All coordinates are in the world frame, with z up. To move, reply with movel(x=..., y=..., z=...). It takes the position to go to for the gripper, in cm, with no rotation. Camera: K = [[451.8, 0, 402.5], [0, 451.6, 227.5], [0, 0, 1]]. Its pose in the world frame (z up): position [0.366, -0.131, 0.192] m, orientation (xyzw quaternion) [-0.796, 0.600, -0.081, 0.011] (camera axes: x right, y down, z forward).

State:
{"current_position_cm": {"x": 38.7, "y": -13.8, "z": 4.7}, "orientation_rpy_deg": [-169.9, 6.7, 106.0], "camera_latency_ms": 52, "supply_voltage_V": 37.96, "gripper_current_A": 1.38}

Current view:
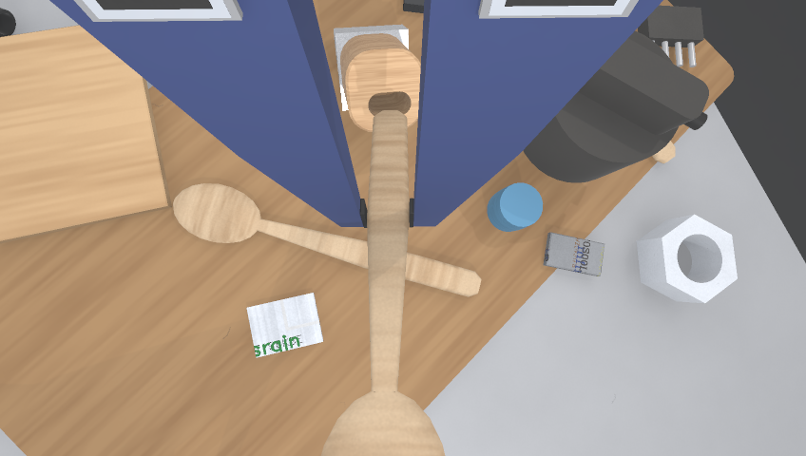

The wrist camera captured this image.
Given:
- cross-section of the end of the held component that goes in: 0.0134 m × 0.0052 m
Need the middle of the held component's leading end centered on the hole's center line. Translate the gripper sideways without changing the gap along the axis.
movel(x=38.7, y=-14.0, z=4.7)
